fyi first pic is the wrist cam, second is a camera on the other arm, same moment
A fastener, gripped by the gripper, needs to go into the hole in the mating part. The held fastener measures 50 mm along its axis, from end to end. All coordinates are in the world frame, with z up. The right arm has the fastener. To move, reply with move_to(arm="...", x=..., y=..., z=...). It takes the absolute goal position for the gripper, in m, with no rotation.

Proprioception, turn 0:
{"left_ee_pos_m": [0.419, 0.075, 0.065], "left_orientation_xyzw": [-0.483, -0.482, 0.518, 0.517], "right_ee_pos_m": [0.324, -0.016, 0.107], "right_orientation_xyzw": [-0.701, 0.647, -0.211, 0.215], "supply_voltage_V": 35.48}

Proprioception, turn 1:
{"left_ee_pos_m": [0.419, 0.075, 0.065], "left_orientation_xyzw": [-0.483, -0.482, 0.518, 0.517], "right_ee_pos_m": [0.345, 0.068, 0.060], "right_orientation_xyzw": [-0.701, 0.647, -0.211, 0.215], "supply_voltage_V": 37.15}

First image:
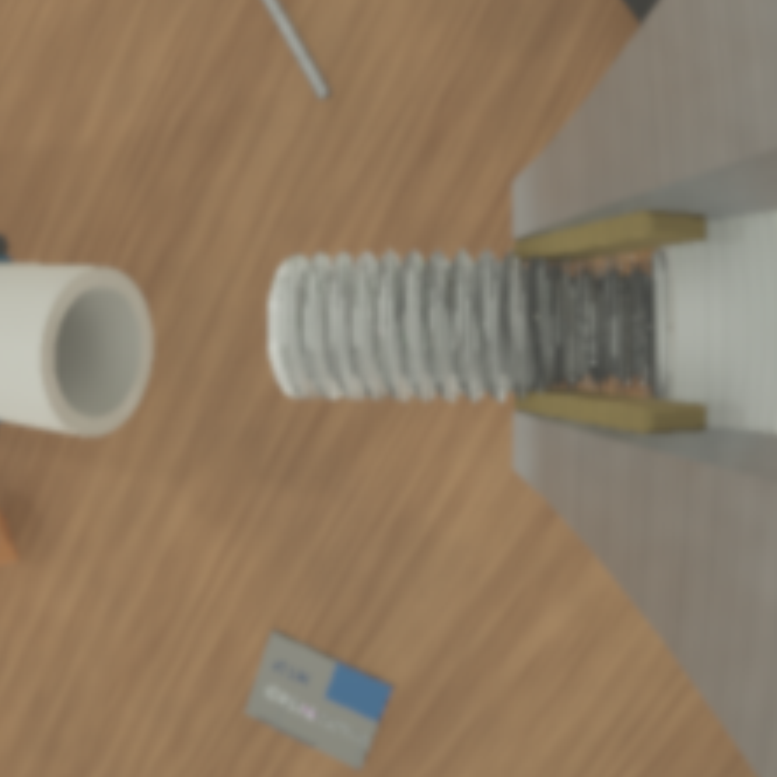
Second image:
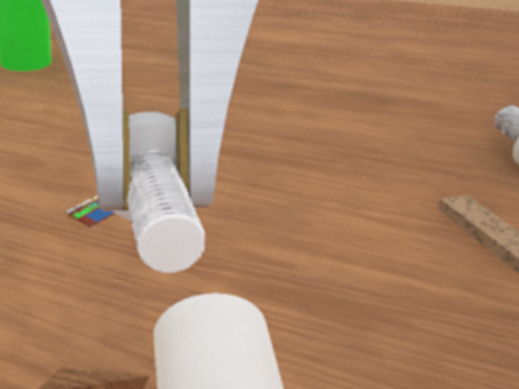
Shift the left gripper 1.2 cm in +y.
move_to(arm="left", x=0.419, y=0.087, z=0.065)
